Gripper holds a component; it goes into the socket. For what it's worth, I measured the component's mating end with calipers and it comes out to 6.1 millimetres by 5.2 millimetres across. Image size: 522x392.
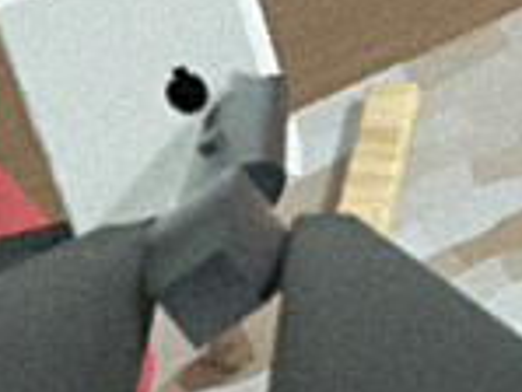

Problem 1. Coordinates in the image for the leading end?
(249, 90)
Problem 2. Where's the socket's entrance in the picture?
(187, 93)
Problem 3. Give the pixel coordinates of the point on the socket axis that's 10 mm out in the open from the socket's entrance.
(179, 109)
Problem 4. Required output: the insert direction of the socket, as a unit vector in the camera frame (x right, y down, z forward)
[-0.04, -0.34, 0.94]
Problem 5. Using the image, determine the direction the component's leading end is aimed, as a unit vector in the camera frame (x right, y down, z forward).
[-0.04, -0.34, 0.94]
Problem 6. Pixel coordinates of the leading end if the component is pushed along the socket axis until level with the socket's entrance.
(249, 89)
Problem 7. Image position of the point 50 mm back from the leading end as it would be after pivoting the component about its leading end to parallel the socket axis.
(226, 193)
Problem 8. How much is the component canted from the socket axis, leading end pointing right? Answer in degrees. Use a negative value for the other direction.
-0.4
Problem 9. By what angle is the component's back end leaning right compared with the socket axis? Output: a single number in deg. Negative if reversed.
+0.4
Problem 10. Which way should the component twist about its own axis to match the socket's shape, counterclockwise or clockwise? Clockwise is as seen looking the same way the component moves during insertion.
Clockwise
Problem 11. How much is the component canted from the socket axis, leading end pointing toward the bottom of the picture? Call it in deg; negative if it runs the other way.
+0.1
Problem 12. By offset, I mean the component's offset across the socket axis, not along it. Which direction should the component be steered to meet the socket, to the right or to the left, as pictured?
It should be steered to the left.
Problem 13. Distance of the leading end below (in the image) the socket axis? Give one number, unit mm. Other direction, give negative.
-1
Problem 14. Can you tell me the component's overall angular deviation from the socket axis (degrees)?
0.5°
